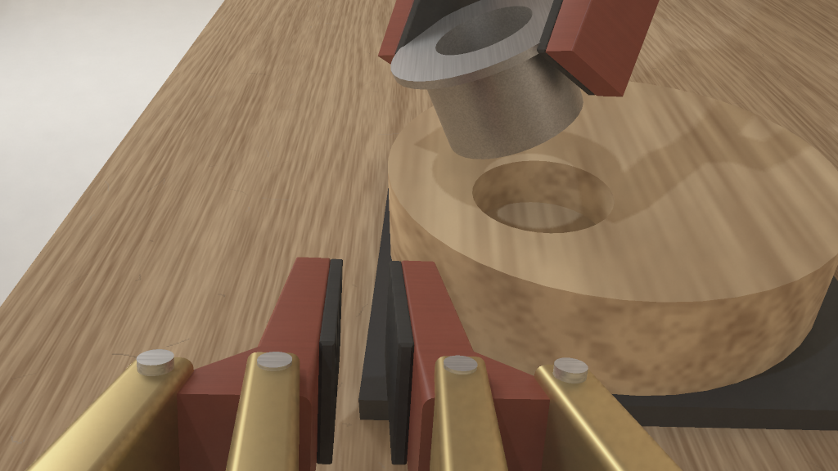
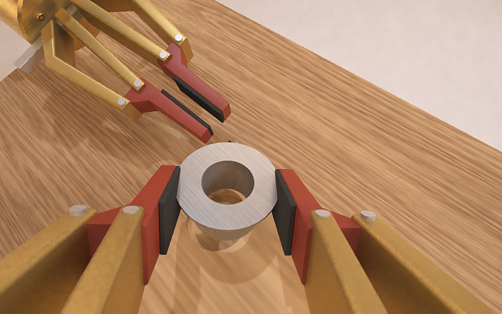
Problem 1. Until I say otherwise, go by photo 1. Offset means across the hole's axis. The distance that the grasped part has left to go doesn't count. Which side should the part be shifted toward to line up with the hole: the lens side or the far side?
the lens side
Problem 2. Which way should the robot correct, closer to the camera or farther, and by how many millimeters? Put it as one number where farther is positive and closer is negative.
-5.5 mm
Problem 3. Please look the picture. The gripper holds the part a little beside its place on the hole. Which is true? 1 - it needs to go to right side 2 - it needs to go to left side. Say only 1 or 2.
1
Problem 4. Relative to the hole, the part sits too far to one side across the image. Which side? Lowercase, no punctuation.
left
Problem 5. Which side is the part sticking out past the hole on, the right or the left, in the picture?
left
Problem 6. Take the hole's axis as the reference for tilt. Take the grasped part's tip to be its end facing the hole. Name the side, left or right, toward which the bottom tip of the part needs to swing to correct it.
left
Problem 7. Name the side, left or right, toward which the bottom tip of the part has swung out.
right
